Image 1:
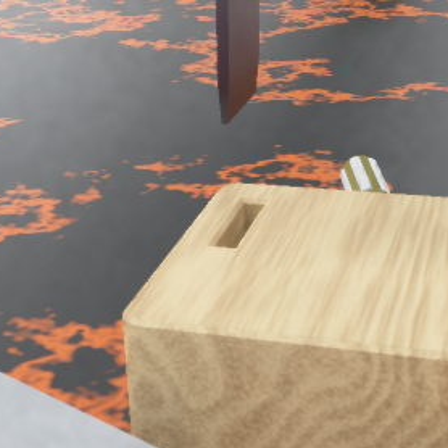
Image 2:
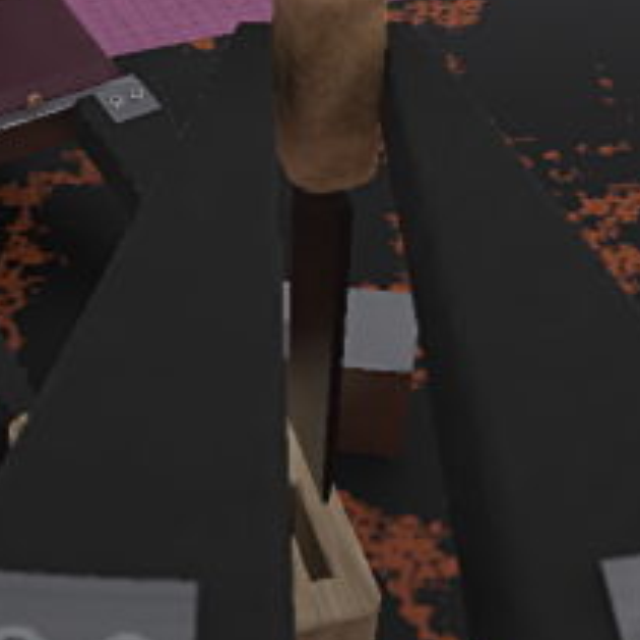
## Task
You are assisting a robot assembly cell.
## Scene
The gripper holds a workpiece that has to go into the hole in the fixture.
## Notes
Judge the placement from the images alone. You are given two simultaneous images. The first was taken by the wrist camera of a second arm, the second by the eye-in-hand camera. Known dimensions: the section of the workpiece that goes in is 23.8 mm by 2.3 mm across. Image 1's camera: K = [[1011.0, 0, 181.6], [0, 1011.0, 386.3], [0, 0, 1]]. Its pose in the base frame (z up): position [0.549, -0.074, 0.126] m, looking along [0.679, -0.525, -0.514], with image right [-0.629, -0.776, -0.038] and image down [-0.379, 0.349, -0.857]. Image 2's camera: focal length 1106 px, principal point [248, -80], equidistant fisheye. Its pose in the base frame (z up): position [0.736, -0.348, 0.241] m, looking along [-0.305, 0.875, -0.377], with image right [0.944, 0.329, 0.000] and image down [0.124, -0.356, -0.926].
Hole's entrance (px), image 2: [303, 529]
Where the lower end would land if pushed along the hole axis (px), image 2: [304, 531]

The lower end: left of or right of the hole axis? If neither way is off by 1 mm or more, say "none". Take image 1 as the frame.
none
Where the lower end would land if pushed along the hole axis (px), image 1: [240, 220]
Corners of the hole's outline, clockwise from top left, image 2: [276, 487], [297, 482], [333, 574], [310, 579]
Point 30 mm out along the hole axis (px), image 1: [238, 77]
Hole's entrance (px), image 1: [239, 221]
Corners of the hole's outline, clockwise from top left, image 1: [244, 199], [264, 200], [234, 246], [211, 244]
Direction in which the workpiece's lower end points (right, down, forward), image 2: [0.00, 0.93, 0.38]
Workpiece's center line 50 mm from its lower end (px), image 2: [317, 271]
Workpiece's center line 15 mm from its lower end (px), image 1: [239, 29]

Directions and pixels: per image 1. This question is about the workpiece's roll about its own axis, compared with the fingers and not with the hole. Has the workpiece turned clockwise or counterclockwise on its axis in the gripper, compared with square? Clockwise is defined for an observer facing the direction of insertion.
Counterclockwise

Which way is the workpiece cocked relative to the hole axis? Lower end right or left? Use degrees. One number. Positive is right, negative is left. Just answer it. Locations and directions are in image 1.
0
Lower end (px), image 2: [308, 461]
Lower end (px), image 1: [239, 107]
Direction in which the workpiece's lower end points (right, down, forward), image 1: [0.04, 0.86, 0.51]
